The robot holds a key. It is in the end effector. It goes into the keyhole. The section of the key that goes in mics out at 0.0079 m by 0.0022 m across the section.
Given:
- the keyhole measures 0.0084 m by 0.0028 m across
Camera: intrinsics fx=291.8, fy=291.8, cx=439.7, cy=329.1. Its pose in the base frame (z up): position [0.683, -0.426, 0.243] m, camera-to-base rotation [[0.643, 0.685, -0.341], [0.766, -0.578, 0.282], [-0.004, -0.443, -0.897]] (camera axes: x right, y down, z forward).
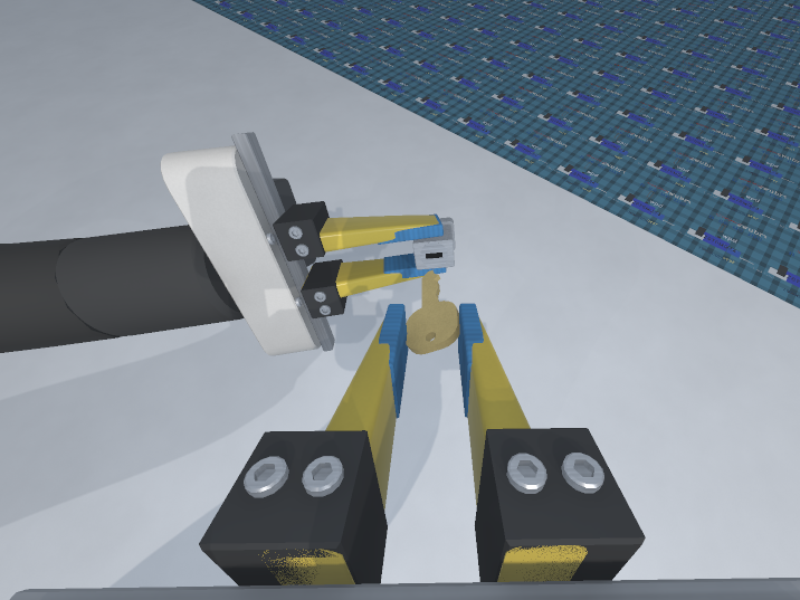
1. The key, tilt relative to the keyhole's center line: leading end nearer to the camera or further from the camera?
nearer
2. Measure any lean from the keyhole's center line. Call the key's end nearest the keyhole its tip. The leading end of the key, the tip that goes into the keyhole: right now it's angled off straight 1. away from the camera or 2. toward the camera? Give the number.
2
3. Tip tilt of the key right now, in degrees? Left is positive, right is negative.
+2°
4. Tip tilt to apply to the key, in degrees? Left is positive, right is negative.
-2°
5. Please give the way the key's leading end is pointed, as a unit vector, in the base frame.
[-0.75, 0.59, -0.29]
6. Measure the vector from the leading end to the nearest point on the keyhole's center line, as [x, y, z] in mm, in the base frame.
[1.0, 0.6, -0.7]
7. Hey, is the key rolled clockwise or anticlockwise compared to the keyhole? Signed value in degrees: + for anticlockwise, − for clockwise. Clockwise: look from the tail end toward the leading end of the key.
19
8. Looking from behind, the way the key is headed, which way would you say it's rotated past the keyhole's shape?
Counterclockwise.
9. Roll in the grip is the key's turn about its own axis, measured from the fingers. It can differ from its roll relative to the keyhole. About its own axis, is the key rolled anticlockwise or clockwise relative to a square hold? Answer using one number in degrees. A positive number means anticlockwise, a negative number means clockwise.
24
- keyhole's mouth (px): (434, 255)
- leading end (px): (431, 272)
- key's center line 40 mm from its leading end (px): (432, 341)
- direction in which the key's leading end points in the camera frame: [-0.03, -0.73, 0.68]
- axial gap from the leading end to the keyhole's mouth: 21 mm
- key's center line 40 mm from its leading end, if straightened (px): (429, 327)
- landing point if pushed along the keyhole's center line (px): (431, 254)
